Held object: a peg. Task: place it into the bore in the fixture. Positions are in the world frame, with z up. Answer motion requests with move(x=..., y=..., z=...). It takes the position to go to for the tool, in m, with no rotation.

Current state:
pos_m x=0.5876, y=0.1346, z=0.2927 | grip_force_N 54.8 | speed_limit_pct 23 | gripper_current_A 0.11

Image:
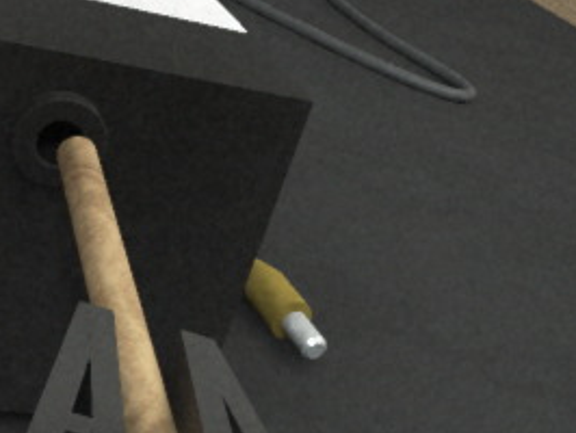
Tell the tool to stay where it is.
move(x=0.5876, y=0.1346, z=0.2927)
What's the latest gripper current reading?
0.11 A
